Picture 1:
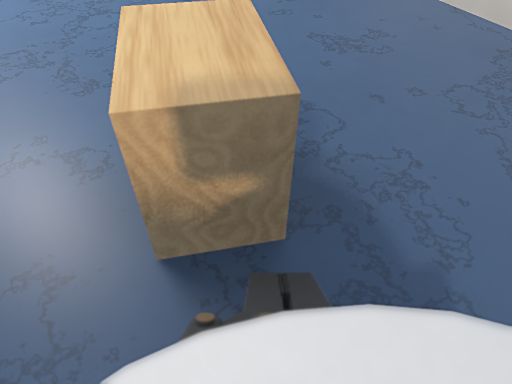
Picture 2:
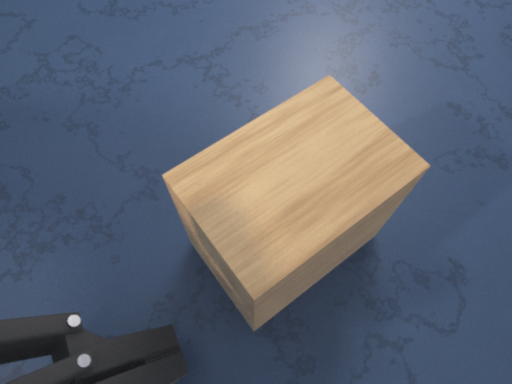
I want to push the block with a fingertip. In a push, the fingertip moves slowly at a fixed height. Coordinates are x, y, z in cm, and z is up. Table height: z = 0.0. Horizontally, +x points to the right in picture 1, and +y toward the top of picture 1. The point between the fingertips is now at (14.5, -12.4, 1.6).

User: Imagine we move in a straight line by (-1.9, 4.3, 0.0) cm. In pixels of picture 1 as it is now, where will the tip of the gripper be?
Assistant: (231, 208)

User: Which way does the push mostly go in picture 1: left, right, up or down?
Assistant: up

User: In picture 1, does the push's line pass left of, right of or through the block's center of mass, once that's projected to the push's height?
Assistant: Through it

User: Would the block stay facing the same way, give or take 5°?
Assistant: Yes.

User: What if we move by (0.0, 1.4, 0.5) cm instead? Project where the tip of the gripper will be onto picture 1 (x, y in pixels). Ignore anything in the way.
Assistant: (279, 258)

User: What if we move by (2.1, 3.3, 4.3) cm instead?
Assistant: (346, 145)

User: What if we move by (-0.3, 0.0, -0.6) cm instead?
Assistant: (271, 308)

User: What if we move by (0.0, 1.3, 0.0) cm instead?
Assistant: (279, 267)

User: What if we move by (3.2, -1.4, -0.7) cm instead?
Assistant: (375, 348)
